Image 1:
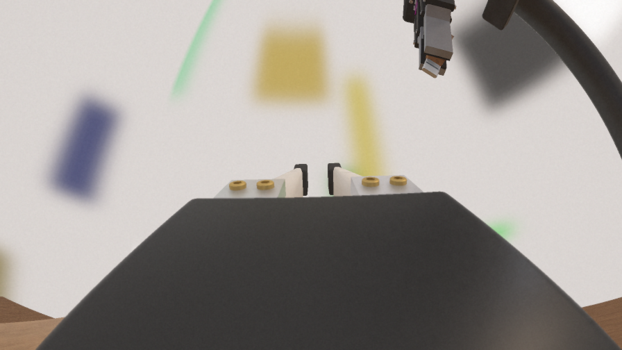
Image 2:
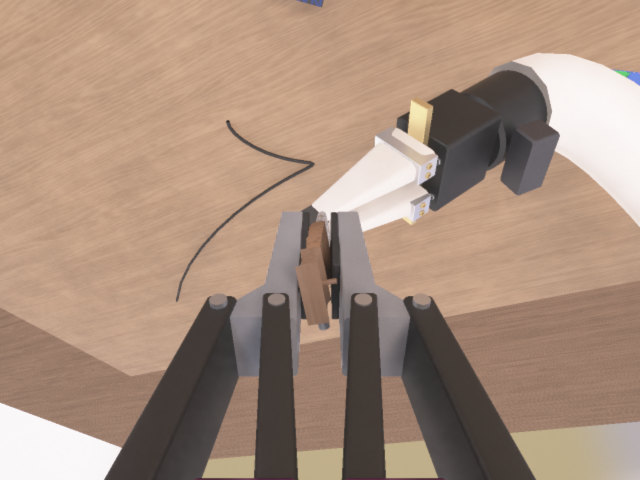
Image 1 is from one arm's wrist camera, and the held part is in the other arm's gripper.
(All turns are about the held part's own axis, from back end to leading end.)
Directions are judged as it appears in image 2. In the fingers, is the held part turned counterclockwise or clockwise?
counterclockwise
